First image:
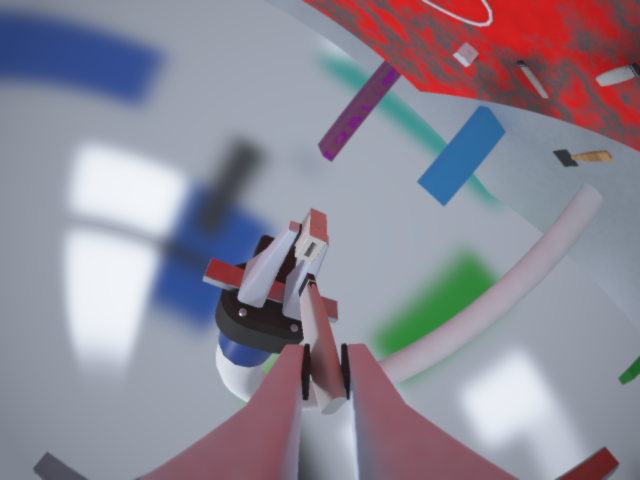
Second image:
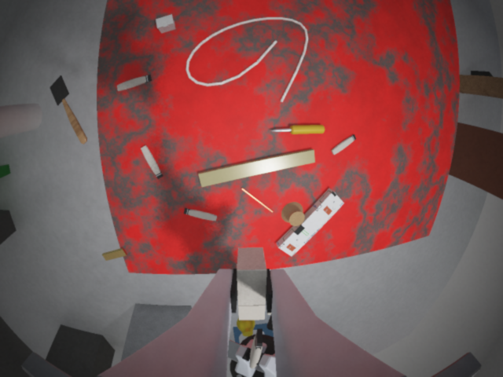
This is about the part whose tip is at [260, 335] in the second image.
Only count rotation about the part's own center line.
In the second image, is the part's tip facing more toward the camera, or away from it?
toward

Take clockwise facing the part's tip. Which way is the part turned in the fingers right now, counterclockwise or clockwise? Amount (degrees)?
26 degrees counterclockwise

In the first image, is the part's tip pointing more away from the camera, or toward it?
away
